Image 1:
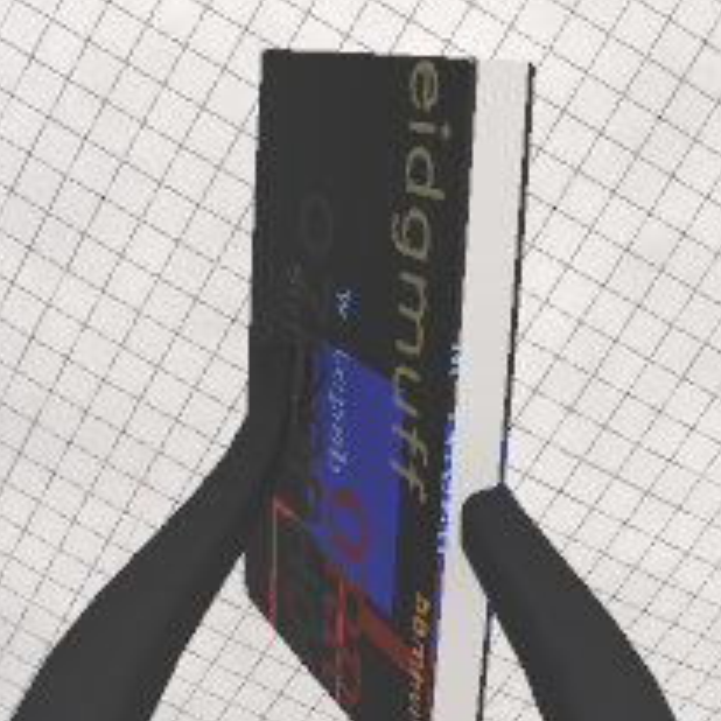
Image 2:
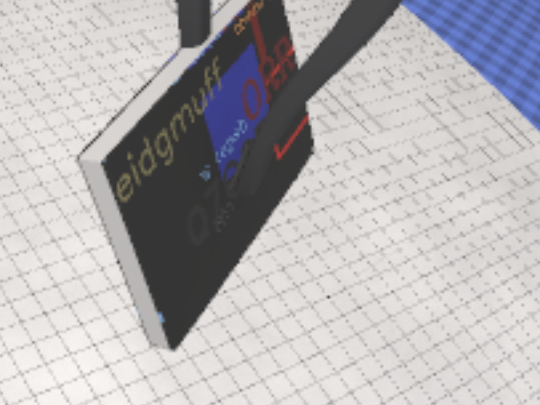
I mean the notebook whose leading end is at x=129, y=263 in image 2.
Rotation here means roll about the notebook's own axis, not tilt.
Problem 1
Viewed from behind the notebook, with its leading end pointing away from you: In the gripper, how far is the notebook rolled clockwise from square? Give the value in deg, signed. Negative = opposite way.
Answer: 26

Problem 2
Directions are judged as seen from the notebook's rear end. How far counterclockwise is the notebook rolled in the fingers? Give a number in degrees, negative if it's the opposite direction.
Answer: -26

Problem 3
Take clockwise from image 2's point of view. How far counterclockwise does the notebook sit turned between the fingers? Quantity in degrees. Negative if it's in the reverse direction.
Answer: 26

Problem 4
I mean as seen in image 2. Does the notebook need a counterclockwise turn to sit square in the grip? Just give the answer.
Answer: no
